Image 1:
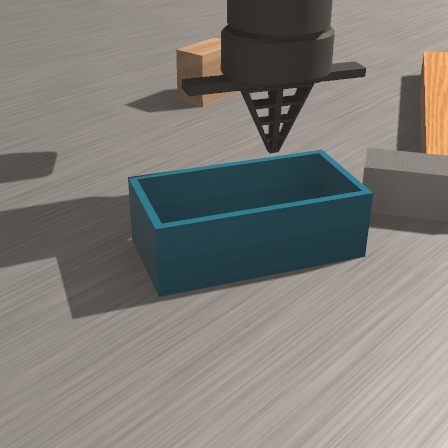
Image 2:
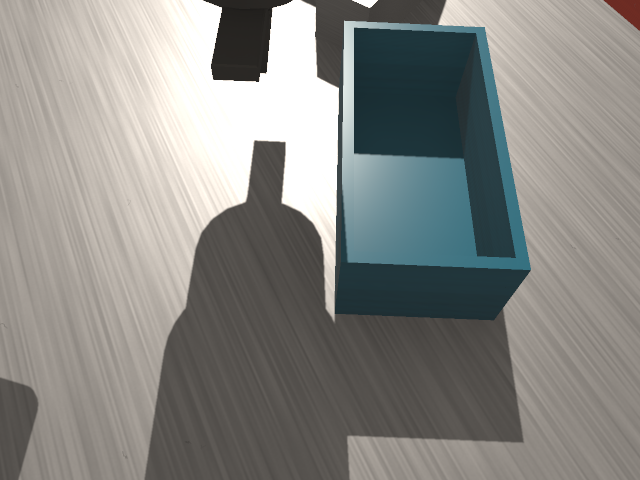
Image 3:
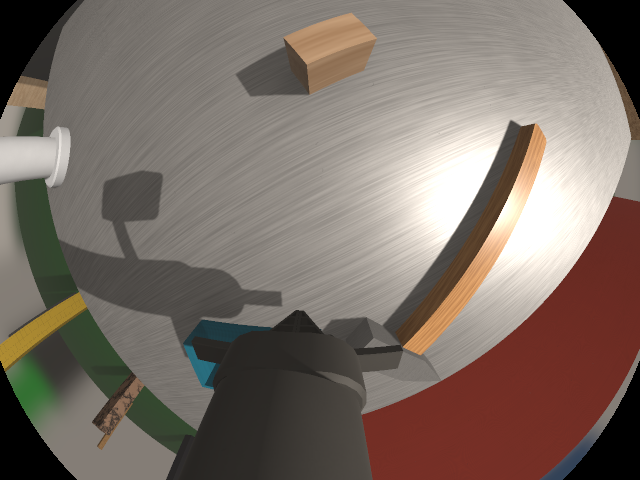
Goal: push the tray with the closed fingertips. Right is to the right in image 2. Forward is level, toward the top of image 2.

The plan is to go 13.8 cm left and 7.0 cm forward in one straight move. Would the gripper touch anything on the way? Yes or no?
No
